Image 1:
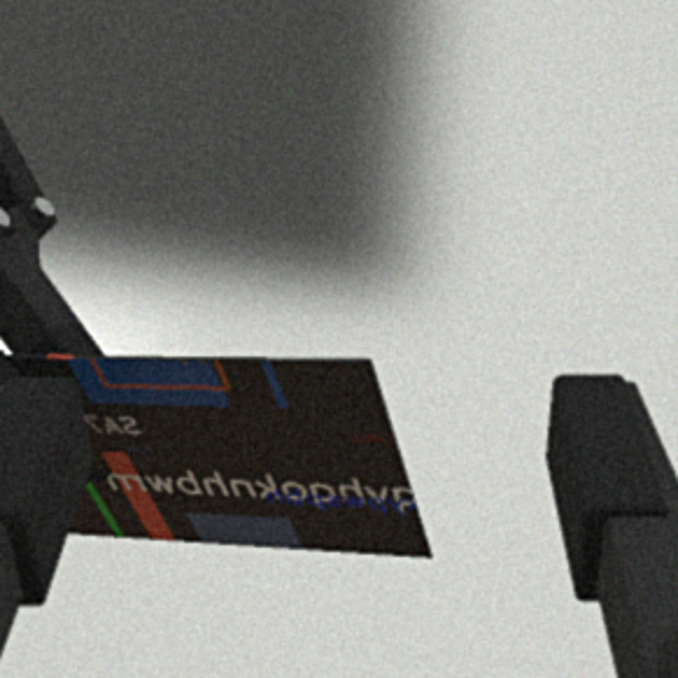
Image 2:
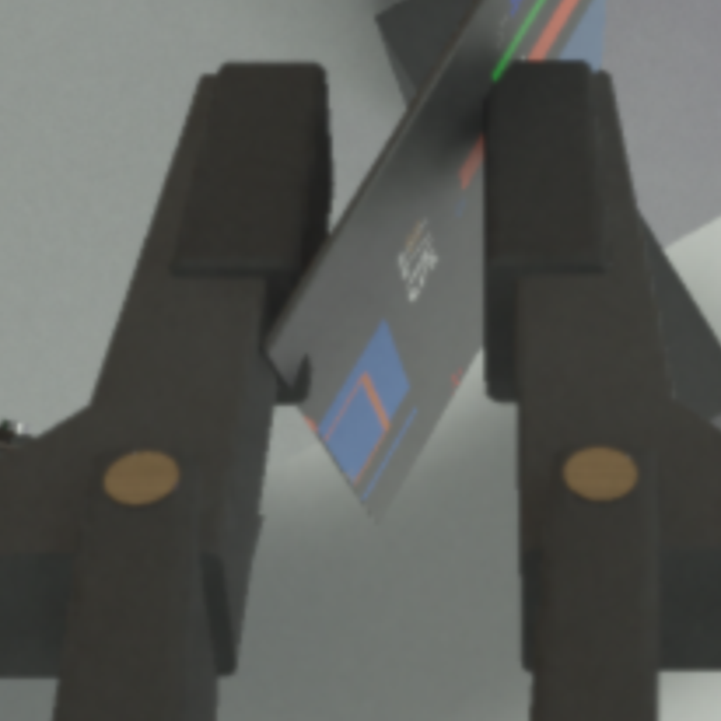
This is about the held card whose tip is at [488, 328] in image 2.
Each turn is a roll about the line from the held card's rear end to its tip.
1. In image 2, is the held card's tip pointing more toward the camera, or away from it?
away
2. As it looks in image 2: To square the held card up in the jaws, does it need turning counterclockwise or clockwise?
counterclockwise
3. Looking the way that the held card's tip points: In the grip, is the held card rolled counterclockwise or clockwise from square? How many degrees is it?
clockwise, 29.8°
